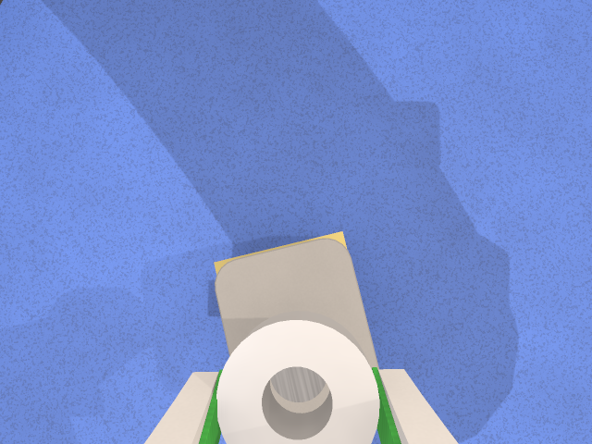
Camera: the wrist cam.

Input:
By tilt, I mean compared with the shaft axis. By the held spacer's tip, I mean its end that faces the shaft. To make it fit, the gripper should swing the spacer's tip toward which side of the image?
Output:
Left
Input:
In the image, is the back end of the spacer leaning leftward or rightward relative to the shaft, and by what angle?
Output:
Leftward, 3.1°
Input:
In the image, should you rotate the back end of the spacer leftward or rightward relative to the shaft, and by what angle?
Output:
Rightward, 3.1°
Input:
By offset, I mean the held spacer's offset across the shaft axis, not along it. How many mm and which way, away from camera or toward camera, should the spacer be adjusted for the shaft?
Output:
2 mm toward the camera.
